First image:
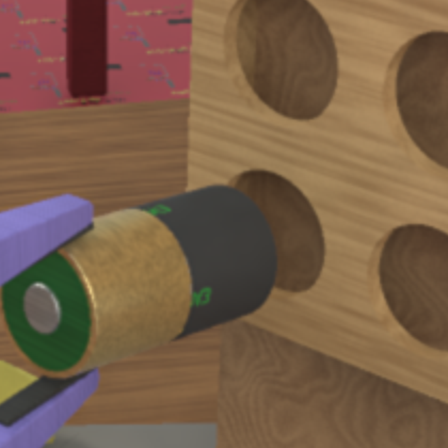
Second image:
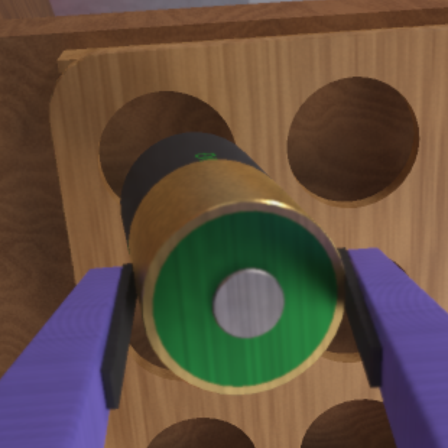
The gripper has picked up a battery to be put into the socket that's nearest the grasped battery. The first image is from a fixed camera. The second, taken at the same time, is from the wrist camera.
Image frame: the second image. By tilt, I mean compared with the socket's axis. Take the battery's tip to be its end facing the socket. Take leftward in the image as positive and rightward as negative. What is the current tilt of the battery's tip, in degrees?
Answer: 6.2°
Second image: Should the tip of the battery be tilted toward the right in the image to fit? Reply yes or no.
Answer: yes
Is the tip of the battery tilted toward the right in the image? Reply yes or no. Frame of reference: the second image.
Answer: no
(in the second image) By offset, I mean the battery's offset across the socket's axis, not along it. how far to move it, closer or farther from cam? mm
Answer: closer, 4 mm
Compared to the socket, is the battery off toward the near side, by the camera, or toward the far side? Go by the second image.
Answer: Toward the far side, 4 mm.
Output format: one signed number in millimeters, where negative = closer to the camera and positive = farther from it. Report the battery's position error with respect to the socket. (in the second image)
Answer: 4
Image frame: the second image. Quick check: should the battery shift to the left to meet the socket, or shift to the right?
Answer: It should shift to the left.
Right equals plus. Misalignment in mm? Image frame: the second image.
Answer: 5 mm
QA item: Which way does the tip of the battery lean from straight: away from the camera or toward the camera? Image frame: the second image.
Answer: The tip leans 4.4° away from the camera.
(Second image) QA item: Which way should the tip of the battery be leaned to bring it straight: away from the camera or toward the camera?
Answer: The tip should be leaned 4.4° toward the camera.
